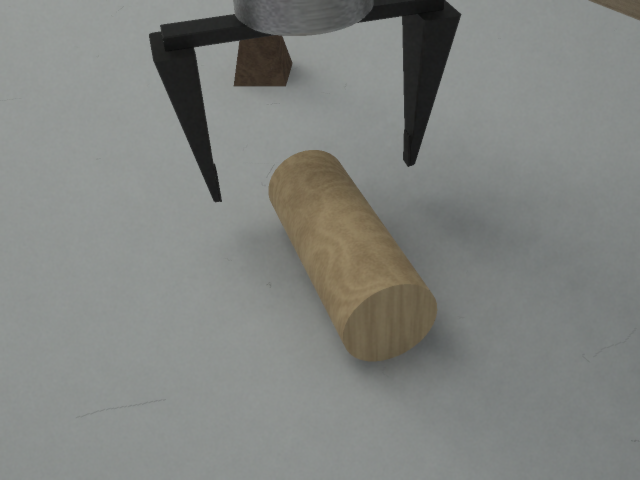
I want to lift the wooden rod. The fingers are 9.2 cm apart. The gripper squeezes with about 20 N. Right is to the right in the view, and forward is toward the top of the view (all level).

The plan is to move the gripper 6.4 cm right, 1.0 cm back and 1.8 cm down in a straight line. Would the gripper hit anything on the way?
Yes.
